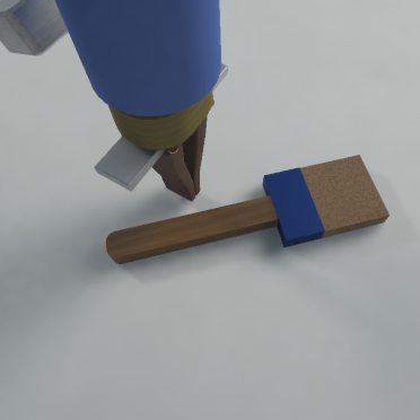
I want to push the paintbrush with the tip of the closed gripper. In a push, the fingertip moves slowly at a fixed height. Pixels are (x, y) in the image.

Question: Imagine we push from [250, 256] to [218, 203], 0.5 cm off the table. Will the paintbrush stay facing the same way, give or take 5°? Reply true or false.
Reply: false
